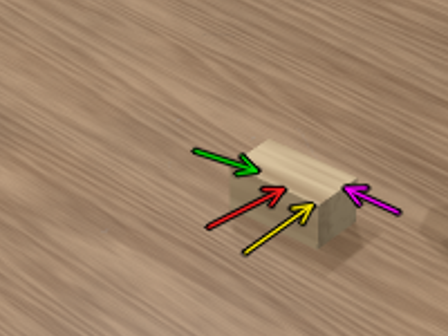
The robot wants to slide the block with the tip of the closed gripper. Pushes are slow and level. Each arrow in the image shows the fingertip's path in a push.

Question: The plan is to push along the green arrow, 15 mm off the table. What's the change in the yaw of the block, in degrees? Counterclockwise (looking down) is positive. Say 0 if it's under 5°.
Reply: 0
